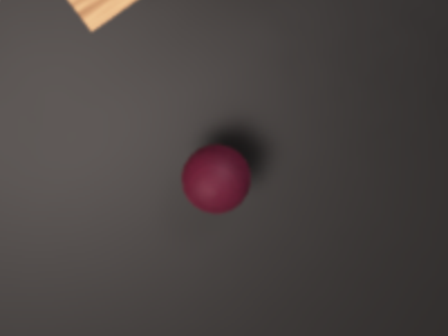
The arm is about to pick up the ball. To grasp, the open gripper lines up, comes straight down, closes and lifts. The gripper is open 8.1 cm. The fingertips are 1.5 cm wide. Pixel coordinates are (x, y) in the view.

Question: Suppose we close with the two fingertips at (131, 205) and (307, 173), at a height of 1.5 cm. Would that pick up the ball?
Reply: Yes
